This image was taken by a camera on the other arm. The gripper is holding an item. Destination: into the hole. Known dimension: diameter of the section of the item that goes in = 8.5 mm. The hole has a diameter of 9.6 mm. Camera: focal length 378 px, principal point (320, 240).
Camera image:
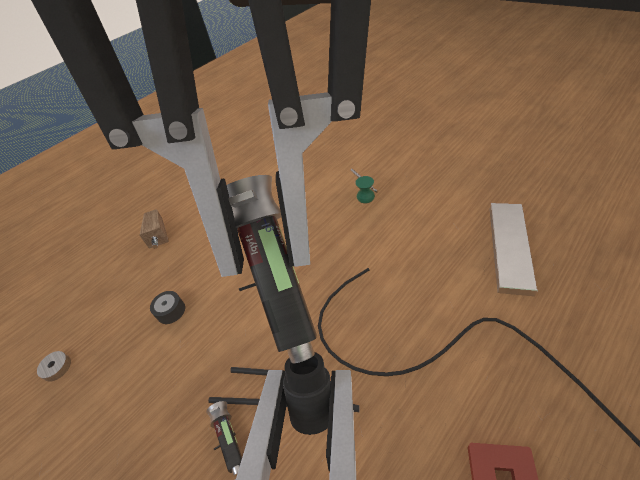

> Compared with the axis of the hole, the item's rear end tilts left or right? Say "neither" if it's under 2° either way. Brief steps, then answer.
Tip at (303, 358)
50 mm back along its center line: (255, 217)
If it were straight, that would be at (280, 219)
The difference has a component of 26.7 px left
At about 3.23 px/mm, that's 26.7 / 3.23 = 8.3 mm
Its rear end leans asin(8.3 / 50) = 10° that way, so its tip points right
So: left
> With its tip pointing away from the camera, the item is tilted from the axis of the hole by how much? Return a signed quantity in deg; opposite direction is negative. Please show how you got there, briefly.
If it were straight, the item would be seen about 50° from end-on
It's seen about 77° from end-on
Its rear end leans 77 - 50 = 27° away from the camera, so its tip points towards the camera
So: -27
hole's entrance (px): (304, 364)
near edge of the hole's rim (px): (305, 374)
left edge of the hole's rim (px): (289, 366)
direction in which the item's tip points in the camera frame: [0.33, 0.94, -0.05]
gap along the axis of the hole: 2.1 mm
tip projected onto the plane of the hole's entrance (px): (303, 363)
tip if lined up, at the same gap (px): (303, 359)
